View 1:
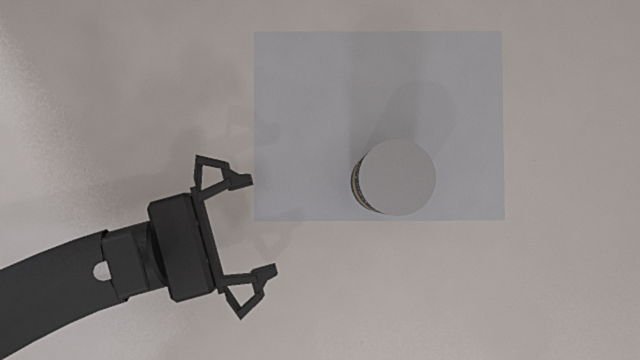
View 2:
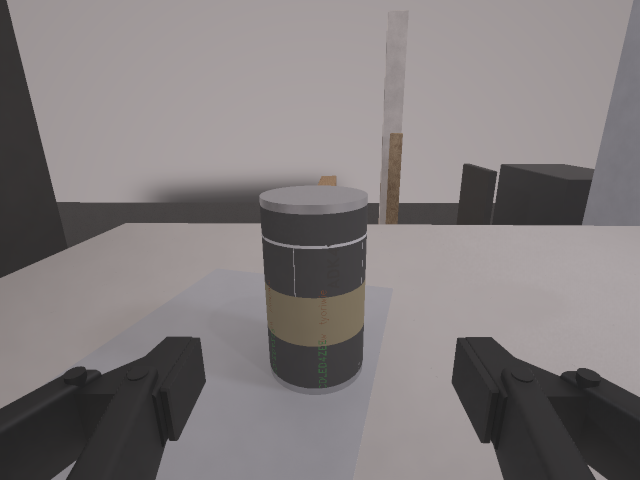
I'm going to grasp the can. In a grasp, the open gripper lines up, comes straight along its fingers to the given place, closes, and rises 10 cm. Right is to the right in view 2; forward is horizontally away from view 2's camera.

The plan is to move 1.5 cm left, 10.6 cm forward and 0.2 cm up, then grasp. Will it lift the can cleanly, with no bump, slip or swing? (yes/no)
no

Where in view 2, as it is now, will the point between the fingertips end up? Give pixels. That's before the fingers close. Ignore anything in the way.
(297, 241)

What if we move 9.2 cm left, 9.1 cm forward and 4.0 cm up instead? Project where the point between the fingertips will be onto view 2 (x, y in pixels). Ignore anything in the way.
(144, 182)

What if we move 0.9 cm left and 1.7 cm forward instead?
(300, 328)

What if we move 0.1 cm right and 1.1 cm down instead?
(329, 390)

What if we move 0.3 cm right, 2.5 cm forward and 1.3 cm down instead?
(335, 347)

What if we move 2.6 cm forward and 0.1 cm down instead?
(326, 317)

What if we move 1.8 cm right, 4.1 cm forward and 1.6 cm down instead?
(367, 330)

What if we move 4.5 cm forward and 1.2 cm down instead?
(325, 316)
